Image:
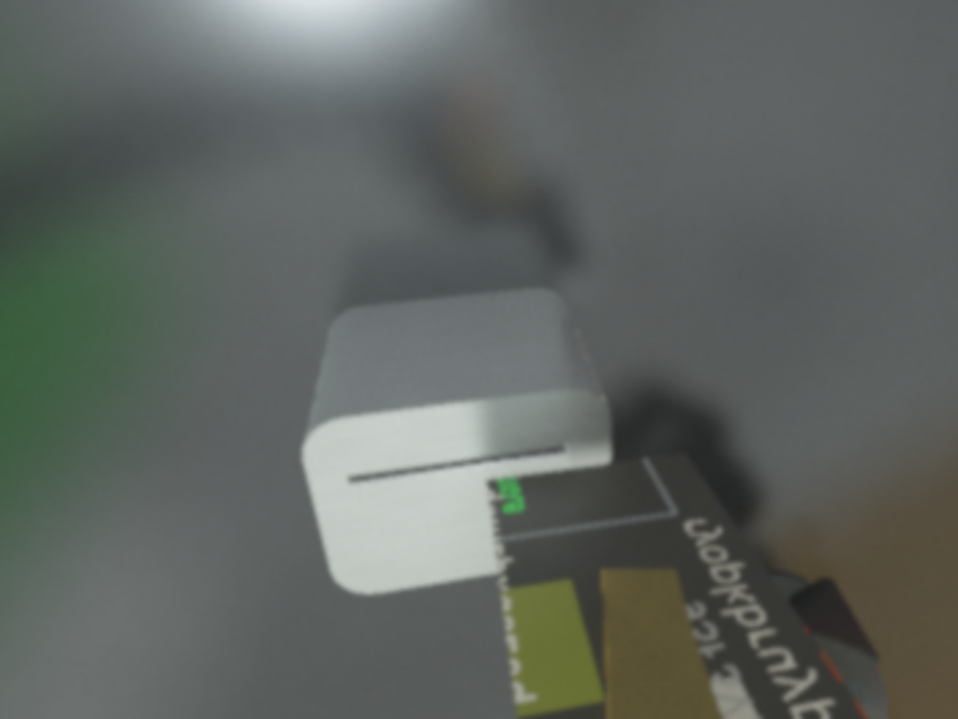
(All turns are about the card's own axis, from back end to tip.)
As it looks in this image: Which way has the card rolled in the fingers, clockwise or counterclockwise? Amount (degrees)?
0 degrees
